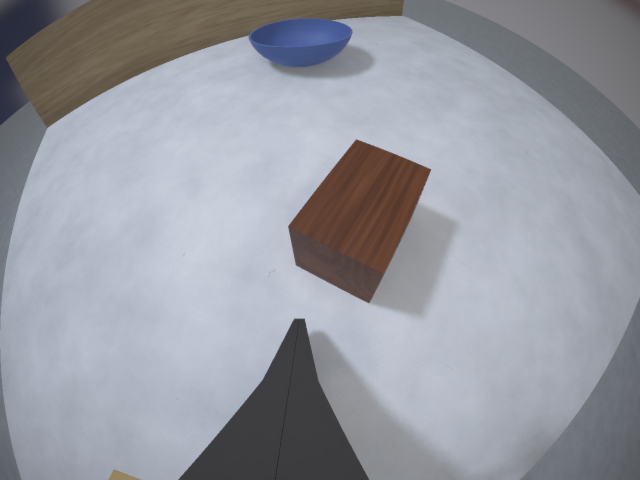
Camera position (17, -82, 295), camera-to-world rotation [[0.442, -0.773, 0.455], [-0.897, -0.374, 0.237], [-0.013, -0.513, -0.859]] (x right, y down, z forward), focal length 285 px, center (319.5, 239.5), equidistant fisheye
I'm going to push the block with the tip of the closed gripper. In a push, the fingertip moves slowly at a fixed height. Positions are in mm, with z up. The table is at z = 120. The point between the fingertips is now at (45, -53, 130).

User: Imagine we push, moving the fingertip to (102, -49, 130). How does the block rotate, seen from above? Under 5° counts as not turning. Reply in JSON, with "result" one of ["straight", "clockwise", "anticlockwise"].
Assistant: {"result": "clockwise"}

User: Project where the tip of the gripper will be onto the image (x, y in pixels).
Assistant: (334, 249)

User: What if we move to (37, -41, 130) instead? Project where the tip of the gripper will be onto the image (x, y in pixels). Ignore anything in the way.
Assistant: (277, 330)

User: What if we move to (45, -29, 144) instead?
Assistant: (261, 303)

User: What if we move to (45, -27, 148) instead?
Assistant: (256, 299)

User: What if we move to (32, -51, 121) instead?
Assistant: (288, 348)
